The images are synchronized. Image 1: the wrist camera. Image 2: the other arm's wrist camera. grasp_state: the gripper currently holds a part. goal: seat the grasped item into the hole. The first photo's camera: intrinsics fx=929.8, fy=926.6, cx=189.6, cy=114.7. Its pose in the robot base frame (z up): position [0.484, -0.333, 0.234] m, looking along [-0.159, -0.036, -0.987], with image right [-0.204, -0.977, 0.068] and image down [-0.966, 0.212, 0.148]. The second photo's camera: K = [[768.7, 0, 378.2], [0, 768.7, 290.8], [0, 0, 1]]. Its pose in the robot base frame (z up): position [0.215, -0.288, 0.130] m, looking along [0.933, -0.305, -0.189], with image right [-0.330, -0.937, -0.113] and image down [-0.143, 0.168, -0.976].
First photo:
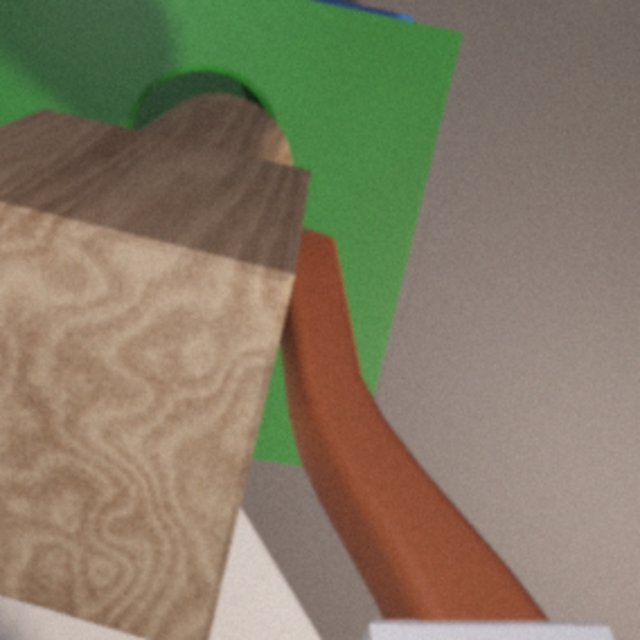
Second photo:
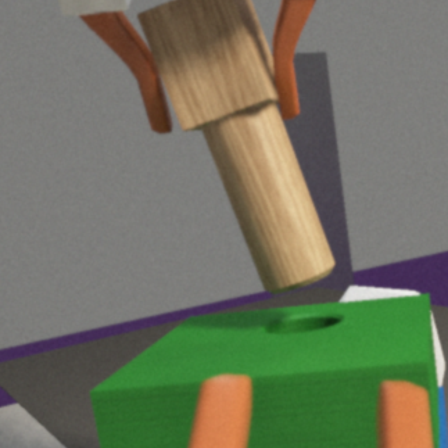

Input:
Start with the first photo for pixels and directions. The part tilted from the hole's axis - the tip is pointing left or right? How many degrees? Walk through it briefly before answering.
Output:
Tip at (218, 165)
50 mm back along its center line: (158, 254)
If it were straight, that would be at (264, 260)
The difference has a component of 105.2 px left
At about 9.34 px/mm, that's 105.2 / 9.34 = 11.3 mm
Its back end leans asin(11.3 / 50) = 13° that way, so its tip points right
Answer: Right, 13°
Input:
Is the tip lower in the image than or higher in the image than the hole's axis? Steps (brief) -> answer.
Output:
Tip at (218, 165), hole at (202, 141)
Gap along the axis ≈ 13.6 mm
Pushed straight in, it lands at (210, 149)
Its miss has a component of 8.1 px down in the image
Scale that way ≈ 5.64 px/mm
Offset = 8.1 / 5.64 = 1.4 mm
Answer: Lower
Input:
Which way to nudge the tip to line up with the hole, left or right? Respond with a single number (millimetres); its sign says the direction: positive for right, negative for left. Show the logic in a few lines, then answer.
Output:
Tip at (218, 165), hole at (202, 141)
Gap along the axis ≈ 13.6 mm
Pushed straight in, it lands at (210, 149)
Its miss has a component of 8.5 px right
Scale that way ≈ 5.74 px/mm
Offset = 8.5 / 5.74 = 1.5 mm
Answer: -1.5
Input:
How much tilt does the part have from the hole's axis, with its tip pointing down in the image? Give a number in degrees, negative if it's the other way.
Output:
1
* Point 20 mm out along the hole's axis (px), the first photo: (212, 165)
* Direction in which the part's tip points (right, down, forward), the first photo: [0.16, -0.14, 0.98]
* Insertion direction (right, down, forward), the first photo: [-0.07, -0.15, 0.99]
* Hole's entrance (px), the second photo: (302, 322)
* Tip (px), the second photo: (301, 281)
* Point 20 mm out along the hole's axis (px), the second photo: (294, 261)
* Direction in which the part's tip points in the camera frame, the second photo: [0.33, 0.92, 0.20]
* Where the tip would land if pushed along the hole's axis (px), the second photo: (307, 323)
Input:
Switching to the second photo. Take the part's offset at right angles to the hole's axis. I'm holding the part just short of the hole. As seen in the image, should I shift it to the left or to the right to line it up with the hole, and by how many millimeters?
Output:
To the left, 1.5 mm
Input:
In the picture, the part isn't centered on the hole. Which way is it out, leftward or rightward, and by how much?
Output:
Rightward, 1.5 mm
